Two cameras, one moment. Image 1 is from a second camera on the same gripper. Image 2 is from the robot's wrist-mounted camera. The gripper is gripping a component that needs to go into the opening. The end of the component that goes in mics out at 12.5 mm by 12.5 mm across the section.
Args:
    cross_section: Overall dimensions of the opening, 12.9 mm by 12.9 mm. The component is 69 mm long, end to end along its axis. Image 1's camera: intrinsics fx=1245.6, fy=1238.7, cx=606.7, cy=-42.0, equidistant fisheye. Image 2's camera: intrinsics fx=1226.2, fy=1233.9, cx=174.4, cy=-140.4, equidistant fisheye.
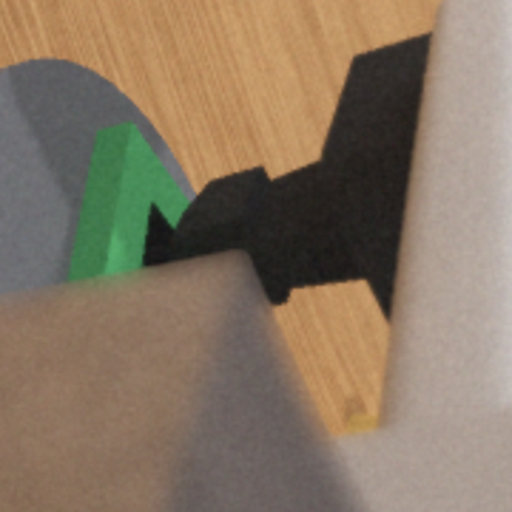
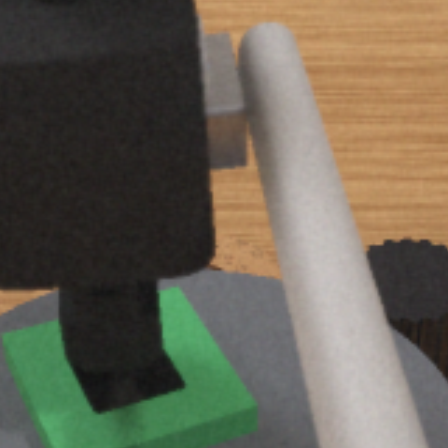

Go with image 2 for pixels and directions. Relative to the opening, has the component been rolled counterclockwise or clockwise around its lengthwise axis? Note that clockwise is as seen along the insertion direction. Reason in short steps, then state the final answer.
Across its tip, its midline runs from (87, 352) to (147, 347)
Matched to the opening, that would run from (88, 358) to (145, 340)
So it's rolled about 19° clockwise
=> clockwise
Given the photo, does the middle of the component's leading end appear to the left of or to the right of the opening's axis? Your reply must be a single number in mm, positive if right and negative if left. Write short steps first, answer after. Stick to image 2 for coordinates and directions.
Tip at (117, 349), opening at (124, 370)
Gap along the axis ≈ 2.5 mm
Pushed straight in, it lands at (118, 363)
Its miss has a component of 5.5 px left
Scale that way ≈ 7.55 px/mm
Offset = 5.5 / 7.55 = 0.7 mm
=> -0.7
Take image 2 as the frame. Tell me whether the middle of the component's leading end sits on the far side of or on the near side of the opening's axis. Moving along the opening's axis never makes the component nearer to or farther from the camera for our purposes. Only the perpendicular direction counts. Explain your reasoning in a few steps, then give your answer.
Image 2: tip at (117, 349), opening at (124, 370)
Image 1: tip at (189, 256), opening at (170, 272)
Let g be the gap along the axis, d the offset away from image 2's camera, and s the offset to the right in image 2
s ≈ -0.7 mm
In image 2 it looks 2.8 mm out along the axis: 0.71 g + 0.7 d = 2.8
In image 1 it looks 2.6 mm out along the axis: 0.9 g + 0.37 d + 0.22 s = 2.6
Solving: g = 2.4 mm, d = 1.5 mm
=> far side
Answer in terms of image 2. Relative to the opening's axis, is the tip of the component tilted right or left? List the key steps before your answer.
Tip at (117, 349)
50 mm back along its center line: (71, 22)
If it were straight, that would be at (92, 17)
The difference has a component of 21.9 px left
At about 9.03 px/mm, that's 21.9 / 9.03 = 2.4 mm
Its back end leans asin(2.4 / 50) = 3° that way, so its tip points right
=> right
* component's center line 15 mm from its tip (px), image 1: (300, 226)
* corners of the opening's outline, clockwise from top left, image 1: (151, 198), (198, 261), (190, 344), (138, 283)
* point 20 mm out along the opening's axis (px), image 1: (323, 237)
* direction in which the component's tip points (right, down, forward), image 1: [-0.95, 0.30, 0.07]
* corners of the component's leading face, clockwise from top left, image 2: (86, 332), (145, 326), (148, 367), (87, 373)
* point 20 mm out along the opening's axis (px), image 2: (115, 255)
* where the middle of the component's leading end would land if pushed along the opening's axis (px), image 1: (170, 260)
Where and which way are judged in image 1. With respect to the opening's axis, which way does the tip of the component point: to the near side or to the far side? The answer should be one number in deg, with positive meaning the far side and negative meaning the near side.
2
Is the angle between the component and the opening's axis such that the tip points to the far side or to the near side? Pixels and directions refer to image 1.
far side
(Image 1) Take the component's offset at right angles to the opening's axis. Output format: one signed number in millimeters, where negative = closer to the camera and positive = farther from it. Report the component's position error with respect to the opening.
0.8
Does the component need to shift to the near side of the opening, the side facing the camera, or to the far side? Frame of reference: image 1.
near
